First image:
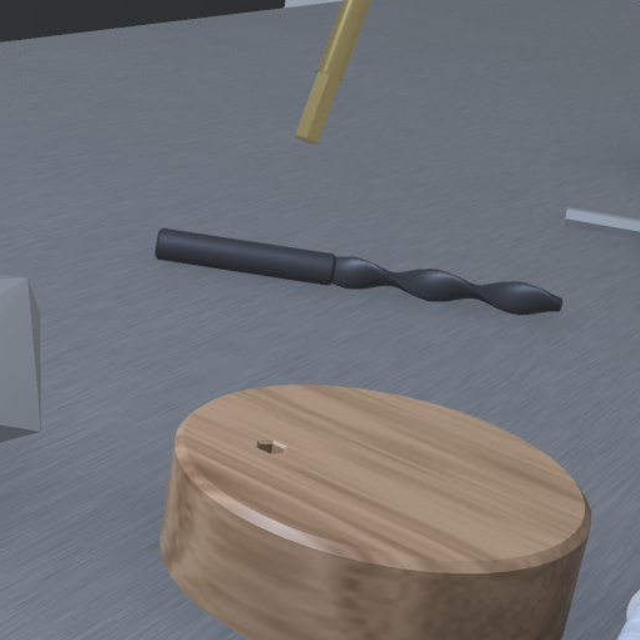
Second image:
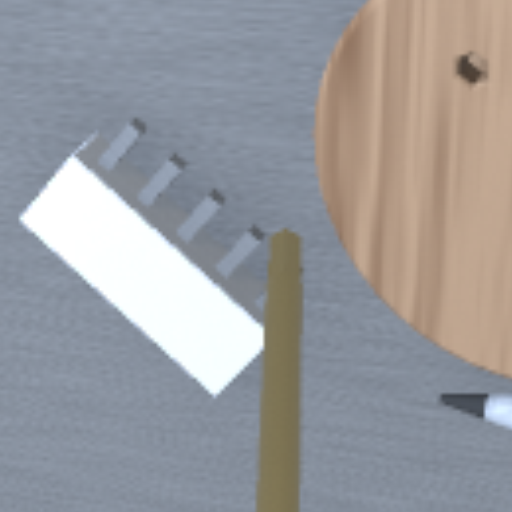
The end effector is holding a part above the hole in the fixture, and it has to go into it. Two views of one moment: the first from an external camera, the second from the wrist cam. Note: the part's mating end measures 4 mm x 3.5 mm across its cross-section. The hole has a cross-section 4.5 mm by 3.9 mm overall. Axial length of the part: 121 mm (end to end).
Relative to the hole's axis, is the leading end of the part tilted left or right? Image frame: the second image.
left
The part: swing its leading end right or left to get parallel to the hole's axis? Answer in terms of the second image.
right
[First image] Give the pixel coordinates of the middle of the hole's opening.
[271, 446]
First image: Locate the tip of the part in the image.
[305, 140]
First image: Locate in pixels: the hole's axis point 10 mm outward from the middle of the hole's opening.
[281, 389]
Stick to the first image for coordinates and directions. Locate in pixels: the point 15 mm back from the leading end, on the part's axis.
[341, 43]
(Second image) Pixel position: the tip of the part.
[285, 243]
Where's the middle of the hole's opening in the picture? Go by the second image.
[472, 70]
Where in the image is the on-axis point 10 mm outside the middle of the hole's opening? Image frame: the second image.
[448, 101]
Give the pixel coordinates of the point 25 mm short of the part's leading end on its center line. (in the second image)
[282, 361]
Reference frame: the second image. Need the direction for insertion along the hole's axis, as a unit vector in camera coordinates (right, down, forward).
[0.38, -0.48, 0.80]
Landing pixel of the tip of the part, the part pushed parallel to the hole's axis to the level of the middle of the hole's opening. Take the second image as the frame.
[432, 66]
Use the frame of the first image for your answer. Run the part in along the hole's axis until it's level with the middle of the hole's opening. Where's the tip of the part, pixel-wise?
[253, 455]
